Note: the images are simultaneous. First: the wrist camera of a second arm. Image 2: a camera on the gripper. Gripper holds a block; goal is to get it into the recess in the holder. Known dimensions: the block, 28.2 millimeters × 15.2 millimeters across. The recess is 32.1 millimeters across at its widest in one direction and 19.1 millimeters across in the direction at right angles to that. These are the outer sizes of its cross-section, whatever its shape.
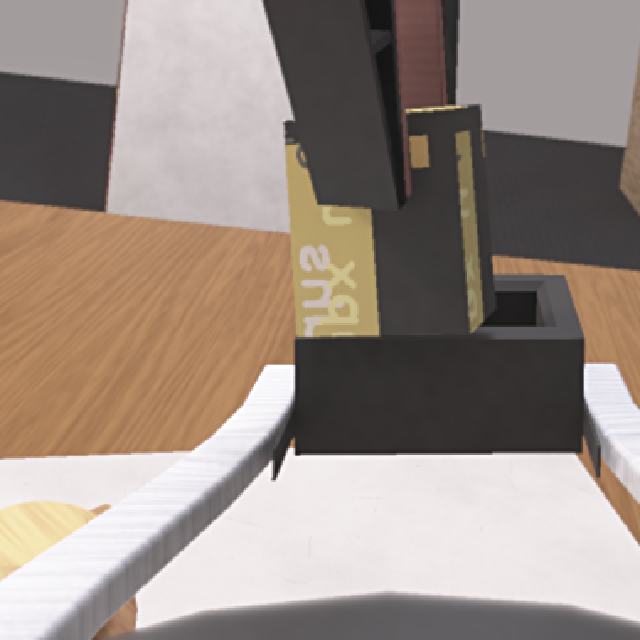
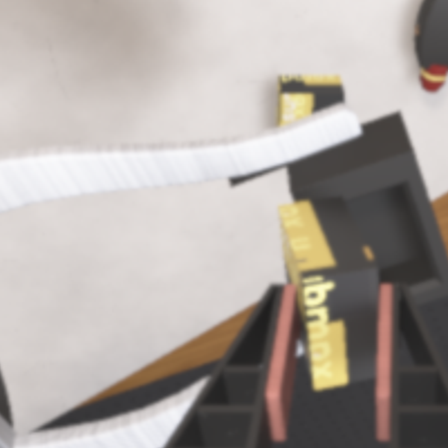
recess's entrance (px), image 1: [451, 302]
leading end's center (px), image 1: [399, 322]
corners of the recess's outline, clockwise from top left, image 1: [366, 283], [537, 283], [546, 323], [354, 323]
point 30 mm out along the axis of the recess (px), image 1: [453, 135]
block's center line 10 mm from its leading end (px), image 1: [395, 259]
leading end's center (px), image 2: [314, 252]
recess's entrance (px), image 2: [384, 249]
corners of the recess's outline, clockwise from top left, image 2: [327, 212], [403, 187], [436, 282], [367, 305]
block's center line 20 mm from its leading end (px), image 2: [331, 296]
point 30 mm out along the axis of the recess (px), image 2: [404, 331]
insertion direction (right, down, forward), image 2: [-0.17, -0.62, 0.76]
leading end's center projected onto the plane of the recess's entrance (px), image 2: [313, 245]
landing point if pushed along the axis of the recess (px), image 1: [399, 338]

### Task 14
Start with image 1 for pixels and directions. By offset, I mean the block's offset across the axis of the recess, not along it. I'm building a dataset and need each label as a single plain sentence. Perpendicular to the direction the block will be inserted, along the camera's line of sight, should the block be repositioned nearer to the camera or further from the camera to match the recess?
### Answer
It should be repositioned further from the camera.

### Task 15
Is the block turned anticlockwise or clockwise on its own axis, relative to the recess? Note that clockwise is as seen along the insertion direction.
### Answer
clockwise

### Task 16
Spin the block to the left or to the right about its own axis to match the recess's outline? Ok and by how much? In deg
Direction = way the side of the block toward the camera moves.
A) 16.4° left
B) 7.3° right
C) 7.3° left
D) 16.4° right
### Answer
D

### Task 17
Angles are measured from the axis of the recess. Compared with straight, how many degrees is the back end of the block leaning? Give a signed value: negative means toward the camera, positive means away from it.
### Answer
+8.4°

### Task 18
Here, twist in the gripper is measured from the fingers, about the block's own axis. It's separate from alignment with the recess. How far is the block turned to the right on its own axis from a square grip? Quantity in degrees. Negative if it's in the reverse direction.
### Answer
+1.2
